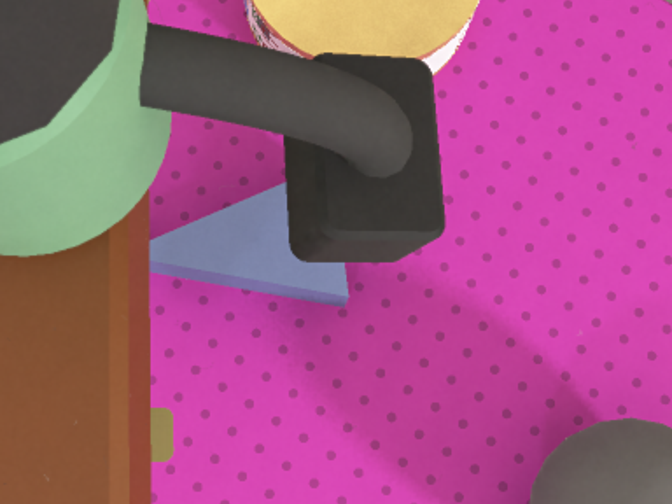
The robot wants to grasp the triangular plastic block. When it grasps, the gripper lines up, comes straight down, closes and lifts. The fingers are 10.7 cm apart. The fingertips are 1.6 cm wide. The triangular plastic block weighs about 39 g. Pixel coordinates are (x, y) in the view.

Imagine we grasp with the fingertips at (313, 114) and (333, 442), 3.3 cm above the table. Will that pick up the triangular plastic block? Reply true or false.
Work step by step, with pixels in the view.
Way in: clear.
Between the pads: nothing. They close 0.8 cm short of it.
Answer: false
